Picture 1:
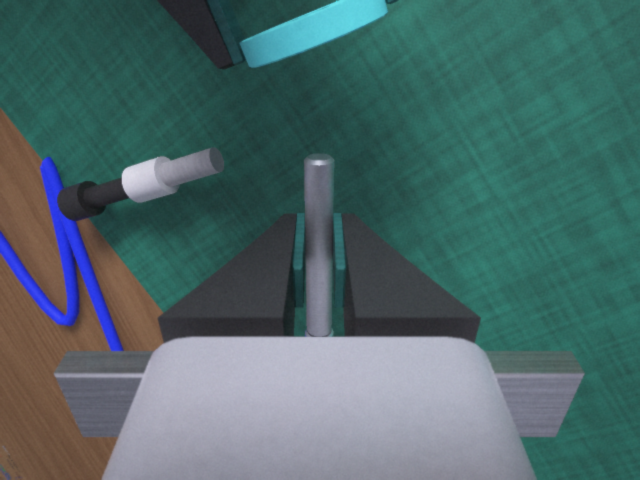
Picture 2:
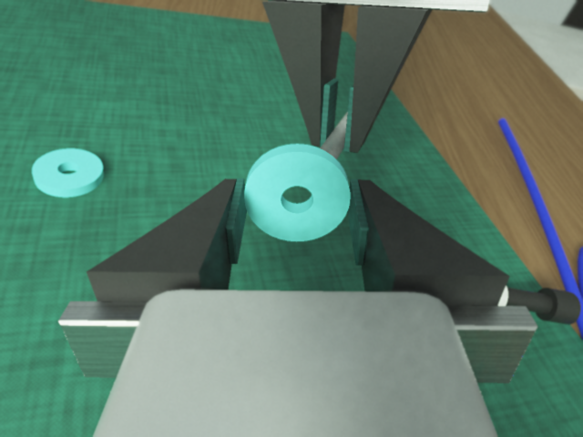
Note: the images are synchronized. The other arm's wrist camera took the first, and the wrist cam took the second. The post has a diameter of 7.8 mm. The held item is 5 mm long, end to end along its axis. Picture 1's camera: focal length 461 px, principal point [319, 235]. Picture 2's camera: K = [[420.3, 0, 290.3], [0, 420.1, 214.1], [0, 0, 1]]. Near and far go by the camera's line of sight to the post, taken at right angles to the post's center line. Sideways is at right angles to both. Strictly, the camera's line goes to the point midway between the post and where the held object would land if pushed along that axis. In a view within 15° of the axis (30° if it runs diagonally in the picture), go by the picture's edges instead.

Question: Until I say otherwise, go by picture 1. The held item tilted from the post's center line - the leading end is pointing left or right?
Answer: Right
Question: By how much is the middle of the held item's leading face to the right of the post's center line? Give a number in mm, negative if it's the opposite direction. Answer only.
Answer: 0
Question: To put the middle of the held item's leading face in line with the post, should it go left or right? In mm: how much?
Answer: 0 mm
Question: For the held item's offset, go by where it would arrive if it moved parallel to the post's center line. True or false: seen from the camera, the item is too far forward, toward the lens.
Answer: True
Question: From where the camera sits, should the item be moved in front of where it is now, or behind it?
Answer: behind
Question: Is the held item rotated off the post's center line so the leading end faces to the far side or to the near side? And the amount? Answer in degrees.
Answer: Near side, 1 degree
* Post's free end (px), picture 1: [319, 156]
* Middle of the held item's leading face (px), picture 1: [317, 40]
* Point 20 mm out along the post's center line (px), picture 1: [319, 75]
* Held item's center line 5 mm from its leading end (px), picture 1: [309, 16]
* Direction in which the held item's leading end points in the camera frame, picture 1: [0.34, 0.84, 0.43]
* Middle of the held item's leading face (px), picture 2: [297, 190]
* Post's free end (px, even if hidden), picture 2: [322, 162]
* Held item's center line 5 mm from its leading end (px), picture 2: [297, 199]
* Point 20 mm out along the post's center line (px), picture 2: [304, 188]
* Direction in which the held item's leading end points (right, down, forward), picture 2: [0.02, -0.57, 0.82]
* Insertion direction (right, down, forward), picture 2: [0.36, -0.52, 0.77]
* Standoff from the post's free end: 28 mm
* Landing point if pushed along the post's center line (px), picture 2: [323, 153]
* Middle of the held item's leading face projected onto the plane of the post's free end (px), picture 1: [317, 161]
